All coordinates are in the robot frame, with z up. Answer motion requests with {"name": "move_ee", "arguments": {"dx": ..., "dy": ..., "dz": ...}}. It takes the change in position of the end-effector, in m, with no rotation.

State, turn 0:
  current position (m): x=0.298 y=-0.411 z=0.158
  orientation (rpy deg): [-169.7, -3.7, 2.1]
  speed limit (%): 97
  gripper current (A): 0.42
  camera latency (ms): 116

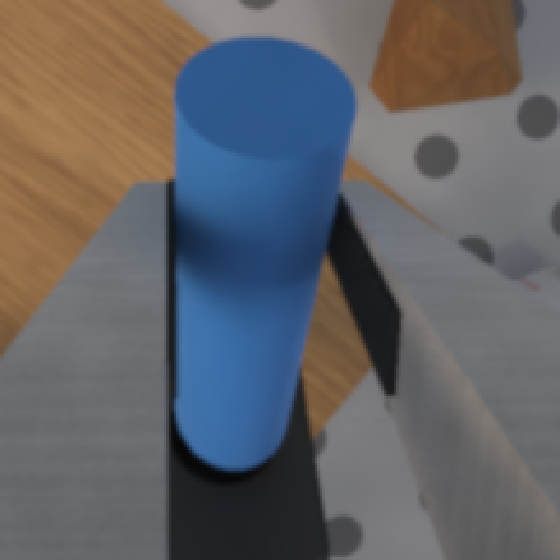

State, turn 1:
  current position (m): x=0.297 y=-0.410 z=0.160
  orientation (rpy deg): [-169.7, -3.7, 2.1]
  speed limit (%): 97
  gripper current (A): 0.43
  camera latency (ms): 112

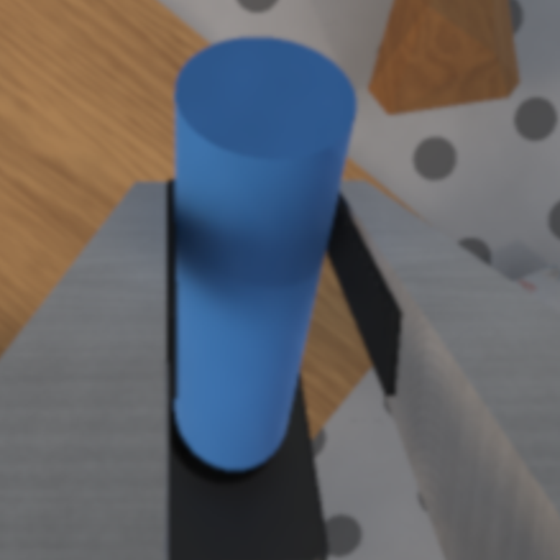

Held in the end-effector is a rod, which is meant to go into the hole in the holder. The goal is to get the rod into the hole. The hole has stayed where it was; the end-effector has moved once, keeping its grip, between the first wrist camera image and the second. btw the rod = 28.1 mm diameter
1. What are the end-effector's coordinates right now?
x=0.297 y=-0.410 z=0.160
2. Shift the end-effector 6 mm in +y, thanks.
{"name": "move_ee", "arguments": {"dx": 0.000, "dy": 0.006, "dz": 0.000}}
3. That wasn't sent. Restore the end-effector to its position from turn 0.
{"name": "move_ee", "arguments": {"dx": 0.001, "dy": -0.001, "dz": -0.002}}
